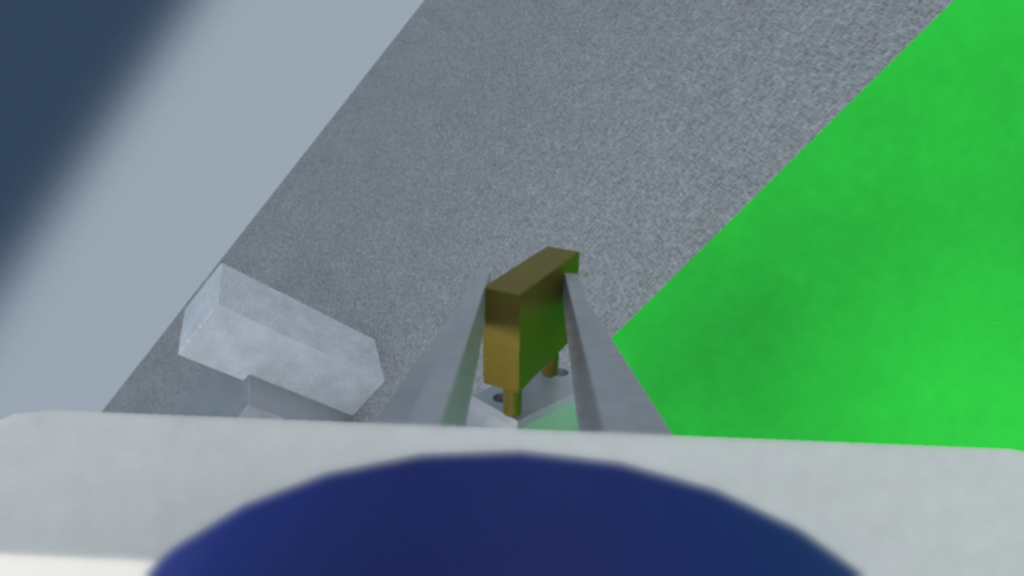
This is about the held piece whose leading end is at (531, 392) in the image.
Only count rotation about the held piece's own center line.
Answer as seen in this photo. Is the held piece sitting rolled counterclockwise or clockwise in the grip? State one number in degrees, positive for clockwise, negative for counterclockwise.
+26

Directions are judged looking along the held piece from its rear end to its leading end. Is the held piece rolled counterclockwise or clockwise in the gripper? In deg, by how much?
Clockwise, 26°

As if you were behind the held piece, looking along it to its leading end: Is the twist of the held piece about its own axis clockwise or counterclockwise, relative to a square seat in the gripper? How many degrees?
Clockwise, 26°
